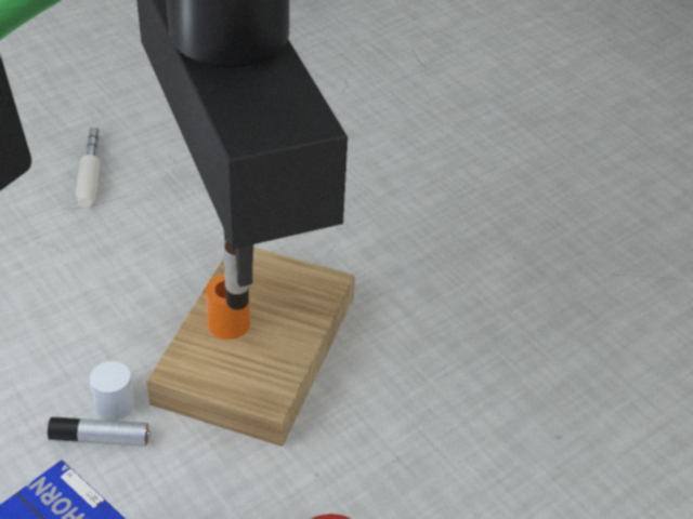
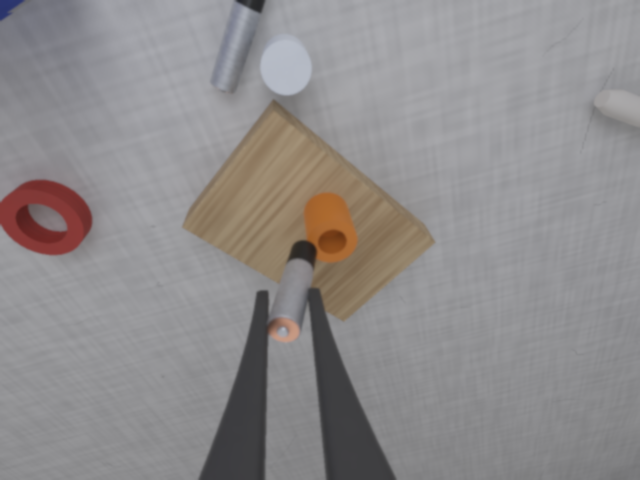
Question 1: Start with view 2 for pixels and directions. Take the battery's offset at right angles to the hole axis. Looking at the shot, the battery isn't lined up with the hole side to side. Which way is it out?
Left

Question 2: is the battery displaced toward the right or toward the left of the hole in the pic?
toward the left

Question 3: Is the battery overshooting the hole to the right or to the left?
left

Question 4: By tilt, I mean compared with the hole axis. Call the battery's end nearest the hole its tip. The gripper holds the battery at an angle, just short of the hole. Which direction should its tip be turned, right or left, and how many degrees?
Left, 11 degrees

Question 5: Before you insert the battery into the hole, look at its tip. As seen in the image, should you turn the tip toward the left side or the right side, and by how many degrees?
The left side, 11 degrees

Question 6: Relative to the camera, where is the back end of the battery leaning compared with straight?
Toward the camera
